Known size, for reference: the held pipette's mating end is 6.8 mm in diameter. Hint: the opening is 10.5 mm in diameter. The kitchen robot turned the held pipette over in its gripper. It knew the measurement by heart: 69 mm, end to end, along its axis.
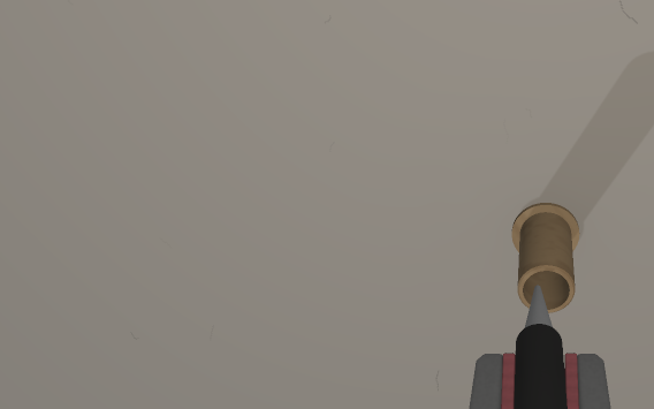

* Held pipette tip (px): (537, 287)
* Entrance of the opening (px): (546, 290)
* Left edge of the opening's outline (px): (522, 290)
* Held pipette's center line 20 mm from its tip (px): (538, 331)
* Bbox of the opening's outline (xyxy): [522, 270, 569, 309]
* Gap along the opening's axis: 0.2 mm
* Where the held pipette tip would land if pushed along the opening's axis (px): (537, 287)

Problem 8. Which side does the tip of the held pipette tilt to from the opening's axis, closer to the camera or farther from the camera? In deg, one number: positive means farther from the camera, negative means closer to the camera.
8

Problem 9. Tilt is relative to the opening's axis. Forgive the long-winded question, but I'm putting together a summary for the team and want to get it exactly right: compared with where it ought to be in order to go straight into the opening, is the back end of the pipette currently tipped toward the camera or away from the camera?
Toward

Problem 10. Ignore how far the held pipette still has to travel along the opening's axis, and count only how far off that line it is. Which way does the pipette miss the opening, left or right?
left

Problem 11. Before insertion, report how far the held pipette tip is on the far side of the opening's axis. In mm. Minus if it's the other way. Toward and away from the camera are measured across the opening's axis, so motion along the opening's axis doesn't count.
-0.9
